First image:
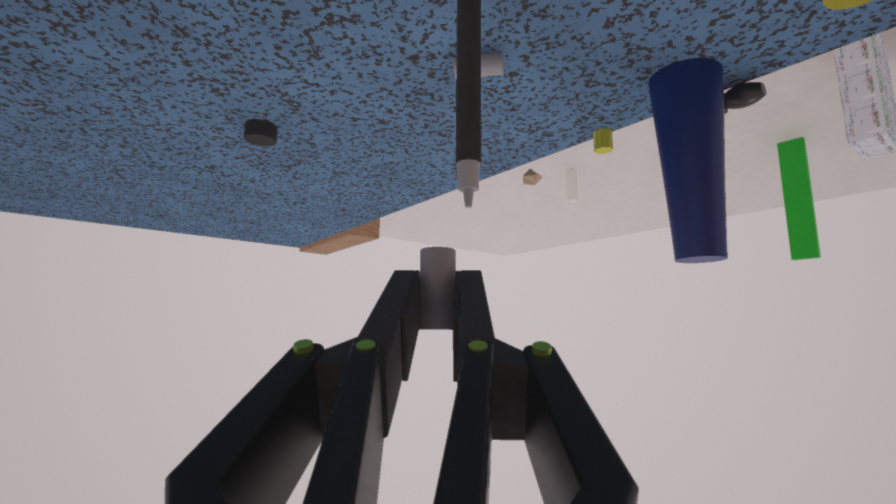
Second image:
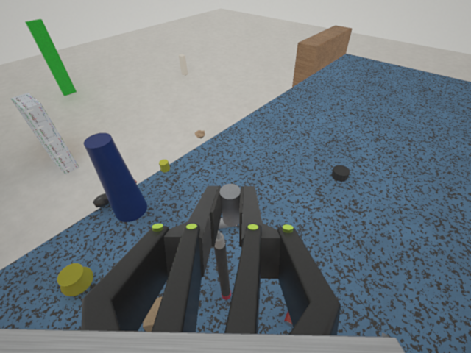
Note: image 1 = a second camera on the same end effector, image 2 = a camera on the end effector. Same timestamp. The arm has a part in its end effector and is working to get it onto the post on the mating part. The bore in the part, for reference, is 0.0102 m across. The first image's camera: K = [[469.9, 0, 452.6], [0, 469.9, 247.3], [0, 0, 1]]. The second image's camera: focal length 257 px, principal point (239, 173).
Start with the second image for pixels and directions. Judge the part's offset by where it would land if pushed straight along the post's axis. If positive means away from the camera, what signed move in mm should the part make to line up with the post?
+1.4 mm
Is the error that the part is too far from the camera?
No
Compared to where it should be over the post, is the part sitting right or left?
right
